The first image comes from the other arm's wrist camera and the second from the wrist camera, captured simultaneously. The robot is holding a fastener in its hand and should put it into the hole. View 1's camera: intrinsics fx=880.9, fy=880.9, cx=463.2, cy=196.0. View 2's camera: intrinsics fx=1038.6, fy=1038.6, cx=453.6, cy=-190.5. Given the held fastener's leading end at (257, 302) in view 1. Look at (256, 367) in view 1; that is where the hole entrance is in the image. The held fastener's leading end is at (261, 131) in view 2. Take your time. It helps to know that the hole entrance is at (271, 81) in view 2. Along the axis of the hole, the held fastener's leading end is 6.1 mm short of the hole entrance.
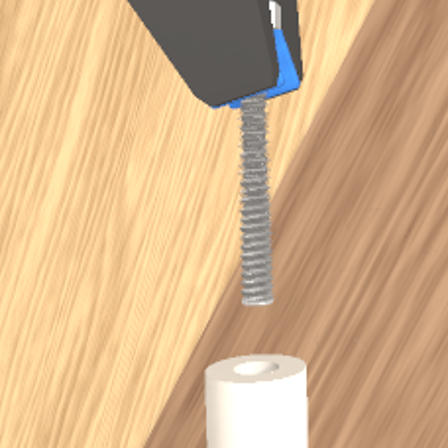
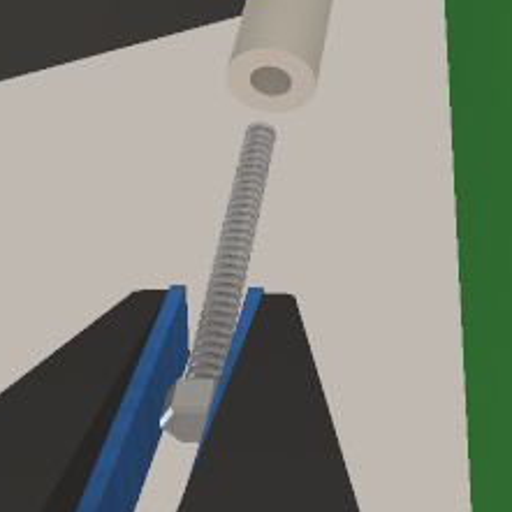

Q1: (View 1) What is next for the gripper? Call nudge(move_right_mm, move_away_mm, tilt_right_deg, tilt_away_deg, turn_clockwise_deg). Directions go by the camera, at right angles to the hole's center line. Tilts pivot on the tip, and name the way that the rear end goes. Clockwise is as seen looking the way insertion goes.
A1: nudge(-0.3, -0.1, 0, 0, 0)
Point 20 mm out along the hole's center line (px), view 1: (251, 151)
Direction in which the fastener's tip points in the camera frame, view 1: [0.00, 1.00, 0.09]
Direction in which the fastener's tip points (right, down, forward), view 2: [0.03, -0.53, 0.85]
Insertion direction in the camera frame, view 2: [0.03, -0.53, 0.85]
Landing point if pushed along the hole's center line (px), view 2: (272, 82)
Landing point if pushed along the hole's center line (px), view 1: (259, 367)

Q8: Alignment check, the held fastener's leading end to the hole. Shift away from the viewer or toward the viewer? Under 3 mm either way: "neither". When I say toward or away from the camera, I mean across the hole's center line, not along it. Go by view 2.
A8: neither

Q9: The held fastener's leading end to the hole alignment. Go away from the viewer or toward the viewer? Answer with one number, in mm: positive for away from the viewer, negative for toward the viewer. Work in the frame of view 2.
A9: -0.2
